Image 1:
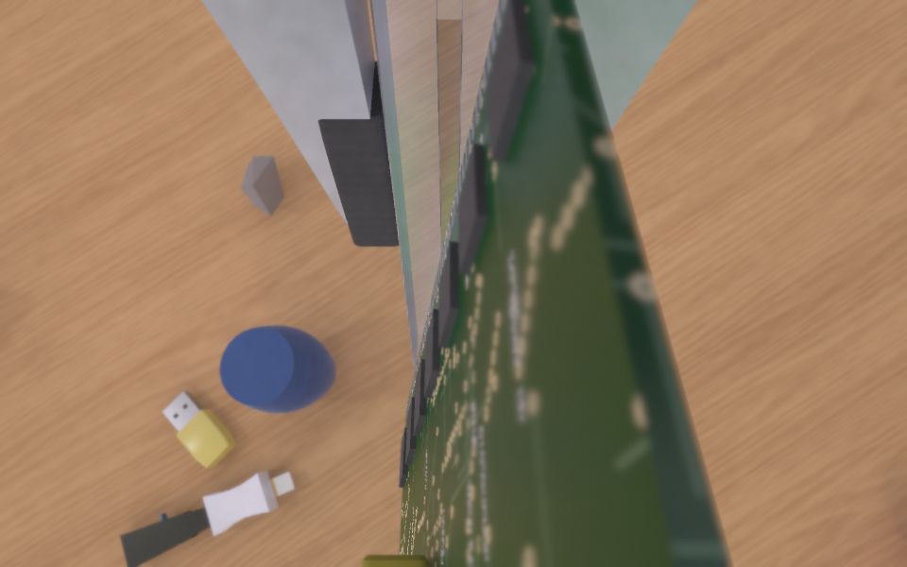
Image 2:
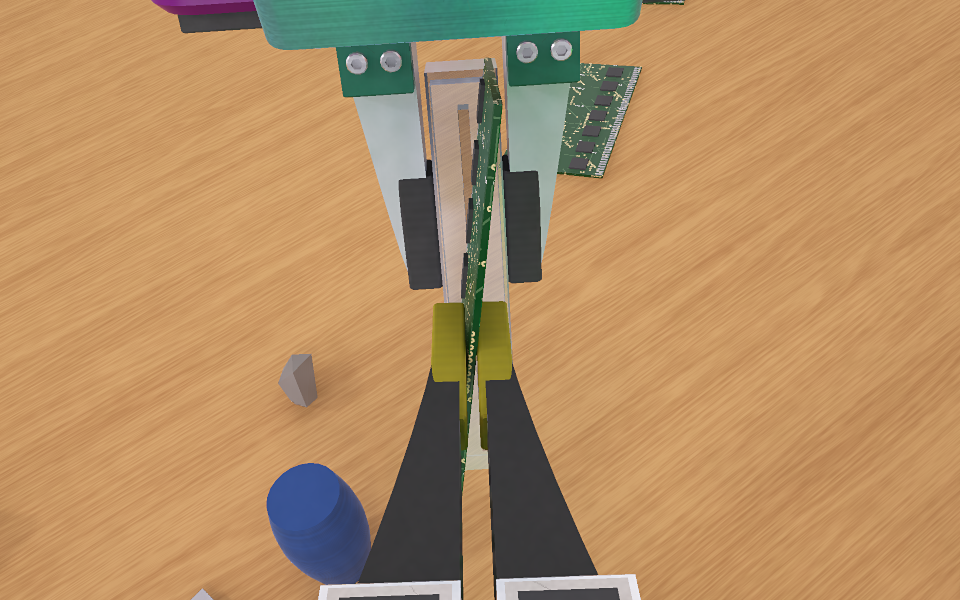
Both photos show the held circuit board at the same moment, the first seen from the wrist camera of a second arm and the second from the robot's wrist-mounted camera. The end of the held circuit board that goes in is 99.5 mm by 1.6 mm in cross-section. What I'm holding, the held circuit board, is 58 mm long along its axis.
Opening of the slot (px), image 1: (449, 294)
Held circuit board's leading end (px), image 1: (442, 270)
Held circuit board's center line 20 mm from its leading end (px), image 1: (441, 393)
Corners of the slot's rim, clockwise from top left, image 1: (436, 33), (462, 33), (455, 403), (444, 403)
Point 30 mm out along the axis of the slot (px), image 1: (449, 466)
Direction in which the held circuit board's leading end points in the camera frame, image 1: [0.00, -0.80, 0.60]
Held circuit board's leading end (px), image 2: (468, 255)
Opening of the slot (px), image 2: (476, 296)
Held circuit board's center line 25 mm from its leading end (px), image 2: (470, 293)
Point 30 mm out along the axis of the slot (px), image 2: (478, 348)
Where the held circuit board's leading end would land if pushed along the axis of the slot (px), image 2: (468, 248)
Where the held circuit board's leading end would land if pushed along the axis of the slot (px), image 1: (442, 245)

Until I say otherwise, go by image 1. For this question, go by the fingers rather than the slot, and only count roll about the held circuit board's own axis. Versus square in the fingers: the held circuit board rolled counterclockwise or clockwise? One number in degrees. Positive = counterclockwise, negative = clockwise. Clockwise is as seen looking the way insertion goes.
-7

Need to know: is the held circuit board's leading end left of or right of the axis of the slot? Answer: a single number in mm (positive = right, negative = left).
-1

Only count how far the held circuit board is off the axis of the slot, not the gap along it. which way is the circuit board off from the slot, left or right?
left

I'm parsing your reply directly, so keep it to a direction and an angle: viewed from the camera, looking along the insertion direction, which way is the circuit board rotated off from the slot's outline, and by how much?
clockwise 9°

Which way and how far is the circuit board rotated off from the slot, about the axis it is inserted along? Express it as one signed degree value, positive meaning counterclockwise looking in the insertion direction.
-9°

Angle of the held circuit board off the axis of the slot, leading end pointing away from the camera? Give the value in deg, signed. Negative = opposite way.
1

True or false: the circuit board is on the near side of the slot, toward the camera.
True

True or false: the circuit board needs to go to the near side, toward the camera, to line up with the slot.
False

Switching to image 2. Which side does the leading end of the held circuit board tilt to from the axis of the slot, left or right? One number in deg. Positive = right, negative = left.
0
